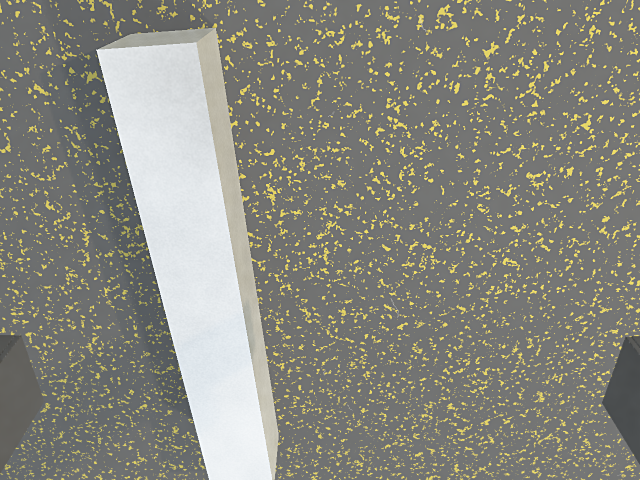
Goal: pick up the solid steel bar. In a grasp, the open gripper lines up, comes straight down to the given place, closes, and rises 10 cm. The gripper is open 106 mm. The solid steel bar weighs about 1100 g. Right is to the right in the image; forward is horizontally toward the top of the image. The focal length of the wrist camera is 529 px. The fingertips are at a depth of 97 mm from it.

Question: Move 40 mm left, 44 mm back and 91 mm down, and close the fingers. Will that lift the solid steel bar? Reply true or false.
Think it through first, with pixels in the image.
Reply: Open fingertips: (74, 287) and (358, 288)
Their height above the table: 12 mm
Way in: clear.
The fingers overlap it by 17 mm from their tips.
Width at the pads: 27 mm
Once gripped, the pads press on it head-on.
Weight: about 1100 g
Center of mass: (213, 297), 3 mm horizontally from the middle of where it's gripped
The pads can hold that.
Answer: true

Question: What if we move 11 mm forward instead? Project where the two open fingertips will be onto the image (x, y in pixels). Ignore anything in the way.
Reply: (17, 322) and (629, 324)
